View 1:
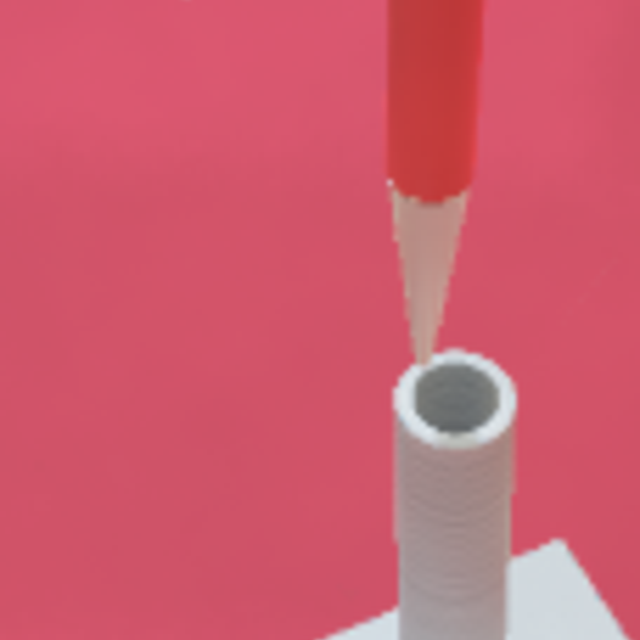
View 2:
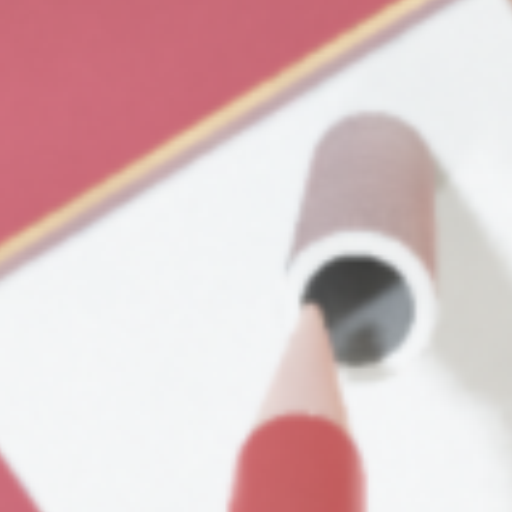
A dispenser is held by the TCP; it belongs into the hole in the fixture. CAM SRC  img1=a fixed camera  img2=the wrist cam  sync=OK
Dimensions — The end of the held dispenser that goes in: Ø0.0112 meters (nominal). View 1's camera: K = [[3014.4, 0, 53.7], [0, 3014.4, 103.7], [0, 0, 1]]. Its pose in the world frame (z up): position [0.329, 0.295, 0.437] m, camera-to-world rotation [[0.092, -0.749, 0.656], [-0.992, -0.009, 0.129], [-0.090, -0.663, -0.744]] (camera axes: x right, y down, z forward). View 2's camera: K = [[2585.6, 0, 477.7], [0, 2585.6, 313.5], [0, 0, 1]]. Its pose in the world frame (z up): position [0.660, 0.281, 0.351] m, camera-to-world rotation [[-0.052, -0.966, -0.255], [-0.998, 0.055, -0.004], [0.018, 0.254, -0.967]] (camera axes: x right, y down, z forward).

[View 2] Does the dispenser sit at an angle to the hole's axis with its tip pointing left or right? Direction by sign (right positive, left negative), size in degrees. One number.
-1

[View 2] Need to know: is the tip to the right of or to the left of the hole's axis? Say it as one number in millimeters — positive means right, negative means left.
-4.8

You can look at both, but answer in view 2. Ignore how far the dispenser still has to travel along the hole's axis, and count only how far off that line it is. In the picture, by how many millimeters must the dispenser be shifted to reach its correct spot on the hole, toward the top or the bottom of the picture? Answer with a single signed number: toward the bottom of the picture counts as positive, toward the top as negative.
+1.2 mm

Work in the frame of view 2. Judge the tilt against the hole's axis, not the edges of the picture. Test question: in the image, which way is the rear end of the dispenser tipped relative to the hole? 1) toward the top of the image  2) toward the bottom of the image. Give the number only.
2

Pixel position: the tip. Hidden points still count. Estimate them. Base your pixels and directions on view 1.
(422, 362)

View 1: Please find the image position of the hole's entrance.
(455, 397)

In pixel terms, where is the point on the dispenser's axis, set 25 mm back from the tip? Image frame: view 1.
(426, 261)

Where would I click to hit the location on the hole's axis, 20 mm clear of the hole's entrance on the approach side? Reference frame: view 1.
(456, 313)

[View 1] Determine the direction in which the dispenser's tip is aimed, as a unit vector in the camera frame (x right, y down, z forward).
[0.08, 0.62, 0.78]

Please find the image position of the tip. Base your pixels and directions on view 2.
(310, 314)

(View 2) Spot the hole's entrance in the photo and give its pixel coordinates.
(357, 309)

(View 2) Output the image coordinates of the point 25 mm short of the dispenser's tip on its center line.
(304, 393)

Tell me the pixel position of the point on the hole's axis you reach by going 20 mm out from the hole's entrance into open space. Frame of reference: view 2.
(351, 359)

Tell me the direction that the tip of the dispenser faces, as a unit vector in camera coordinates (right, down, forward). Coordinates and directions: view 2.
[-0.04, -0.31, 0.95]

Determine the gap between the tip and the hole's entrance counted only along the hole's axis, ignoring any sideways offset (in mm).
6.5 mm

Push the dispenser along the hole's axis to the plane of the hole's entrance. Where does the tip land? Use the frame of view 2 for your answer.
(313, 299)

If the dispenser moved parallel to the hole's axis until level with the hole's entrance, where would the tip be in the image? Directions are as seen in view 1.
(422, 389)
